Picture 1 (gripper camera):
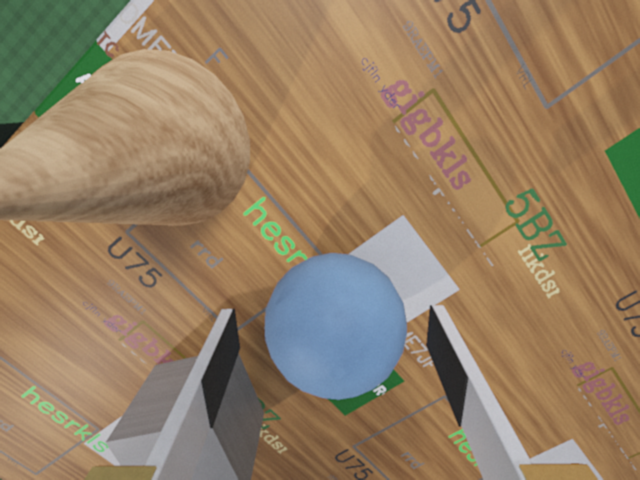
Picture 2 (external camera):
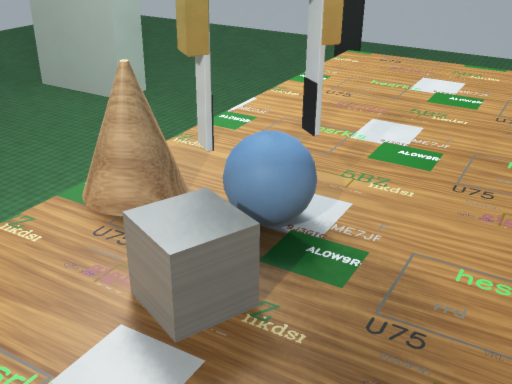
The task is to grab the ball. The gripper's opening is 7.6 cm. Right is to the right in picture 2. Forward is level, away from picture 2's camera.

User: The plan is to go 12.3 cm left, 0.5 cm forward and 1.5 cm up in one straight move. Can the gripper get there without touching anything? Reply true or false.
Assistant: false
